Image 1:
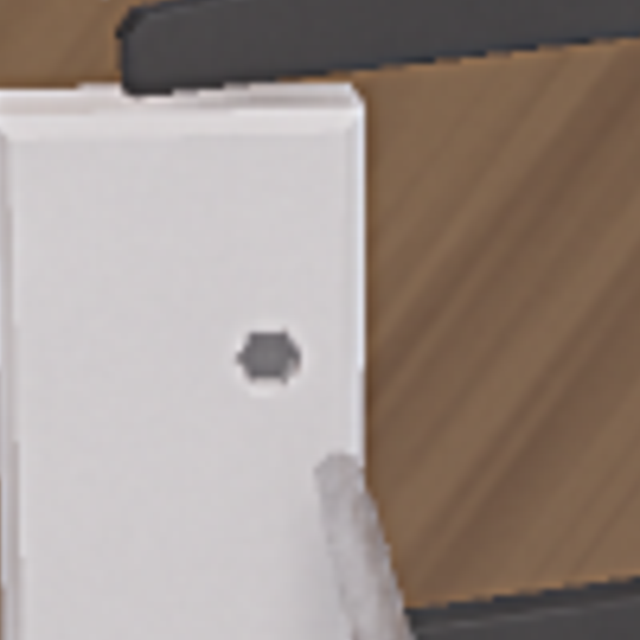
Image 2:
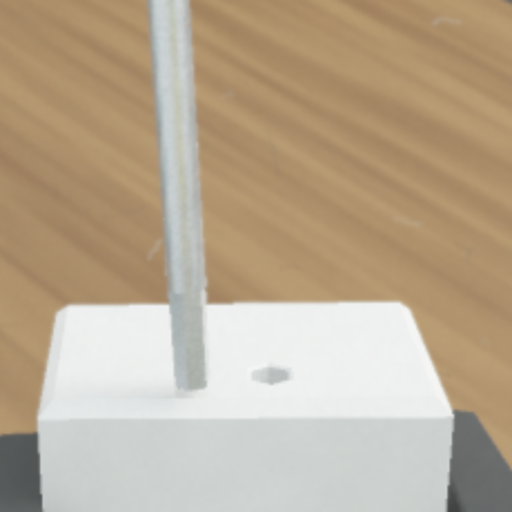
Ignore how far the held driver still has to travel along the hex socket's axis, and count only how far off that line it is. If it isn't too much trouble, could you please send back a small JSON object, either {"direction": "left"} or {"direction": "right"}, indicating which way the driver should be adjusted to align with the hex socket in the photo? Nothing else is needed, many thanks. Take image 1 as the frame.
{"direction": "left"}
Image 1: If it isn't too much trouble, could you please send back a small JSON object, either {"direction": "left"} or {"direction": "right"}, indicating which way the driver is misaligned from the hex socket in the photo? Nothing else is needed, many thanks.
{"direction": "right"}
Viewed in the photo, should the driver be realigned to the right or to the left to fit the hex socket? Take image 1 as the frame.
Left
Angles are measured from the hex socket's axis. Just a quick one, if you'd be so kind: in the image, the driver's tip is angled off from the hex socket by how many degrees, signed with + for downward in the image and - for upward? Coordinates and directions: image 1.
-3°
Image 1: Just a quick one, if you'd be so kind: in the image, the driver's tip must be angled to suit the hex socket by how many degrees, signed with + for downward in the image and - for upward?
+3°
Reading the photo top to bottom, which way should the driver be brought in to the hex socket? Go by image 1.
Toward the top
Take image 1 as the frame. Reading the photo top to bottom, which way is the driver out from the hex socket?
Toward the bottom
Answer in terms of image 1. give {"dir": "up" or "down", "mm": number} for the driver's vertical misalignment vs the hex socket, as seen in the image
{"dir": "down", "mm": 7.5}
